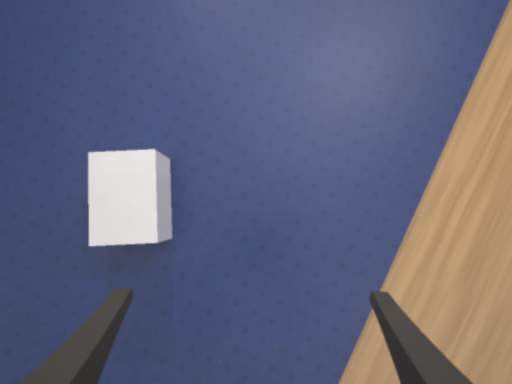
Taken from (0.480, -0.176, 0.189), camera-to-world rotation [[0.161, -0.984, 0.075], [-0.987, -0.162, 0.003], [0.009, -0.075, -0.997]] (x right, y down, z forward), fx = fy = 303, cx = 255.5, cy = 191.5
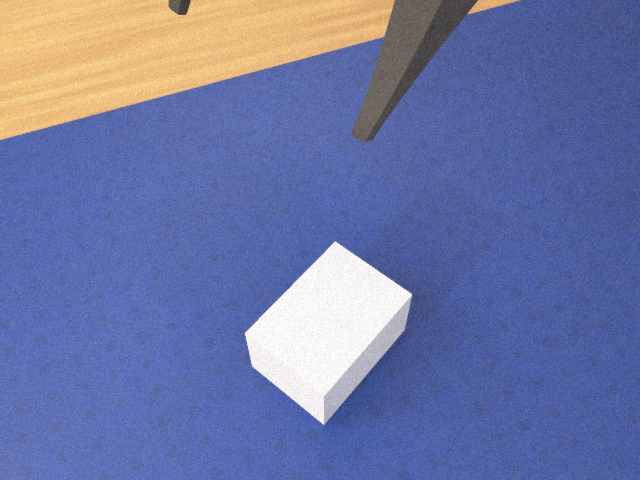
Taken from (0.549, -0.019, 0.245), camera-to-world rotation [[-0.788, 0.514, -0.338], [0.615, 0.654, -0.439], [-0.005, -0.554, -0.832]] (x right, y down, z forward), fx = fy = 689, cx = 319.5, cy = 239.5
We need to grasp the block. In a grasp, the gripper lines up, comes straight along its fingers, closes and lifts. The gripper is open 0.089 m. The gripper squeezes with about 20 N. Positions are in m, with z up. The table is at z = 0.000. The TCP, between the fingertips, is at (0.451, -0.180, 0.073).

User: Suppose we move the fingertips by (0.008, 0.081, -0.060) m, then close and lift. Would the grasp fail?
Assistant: No

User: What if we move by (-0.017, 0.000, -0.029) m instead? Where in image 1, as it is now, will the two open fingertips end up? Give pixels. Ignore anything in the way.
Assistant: (150, 313) and (341, 315)

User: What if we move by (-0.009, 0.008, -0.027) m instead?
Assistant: (134, 292) and (327, 295)

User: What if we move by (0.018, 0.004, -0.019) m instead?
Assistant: (147, 238) and (349, 241)

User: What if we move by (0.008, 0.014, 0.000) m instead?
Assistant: (99, 263) and (335, 266)

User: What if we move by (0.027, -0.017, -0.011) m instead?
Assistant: (196, 227) and (409, 230)

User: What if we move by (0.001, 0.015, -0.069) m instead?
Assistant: (153, 256) and (301, 258)

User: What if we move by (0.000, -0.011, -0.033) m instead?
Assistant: (182, 278) and (366, 280)

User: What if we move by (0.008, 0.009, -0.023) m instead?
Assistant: (137, 257) and (333, 260)
